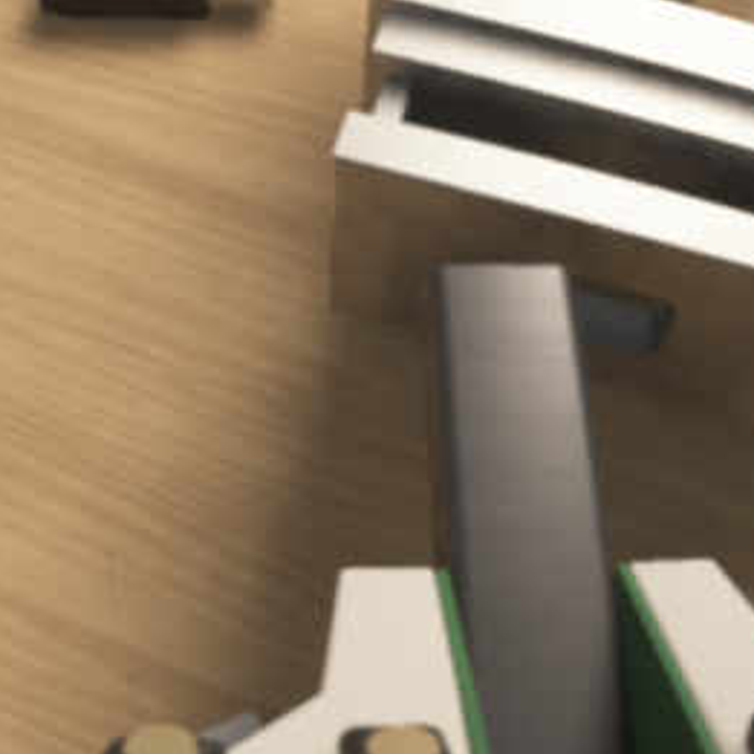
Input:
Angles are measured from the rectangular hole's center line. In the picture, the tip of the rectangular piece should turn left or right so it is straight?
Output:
right
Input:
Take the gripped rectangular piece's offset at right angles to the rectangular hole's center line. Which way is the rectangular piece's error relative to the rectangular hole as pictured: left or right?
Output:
Left
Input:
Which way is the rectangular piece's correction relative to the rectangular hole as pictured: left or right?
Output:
Right
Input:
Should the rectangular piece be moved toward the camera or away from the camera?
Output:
away from the camera
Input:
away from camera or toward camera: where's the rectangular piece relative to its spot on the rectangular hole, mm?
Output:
toward camera, 14 mm
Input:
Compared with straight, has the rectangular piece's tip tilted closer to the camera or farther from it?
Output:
Farther from the camera.
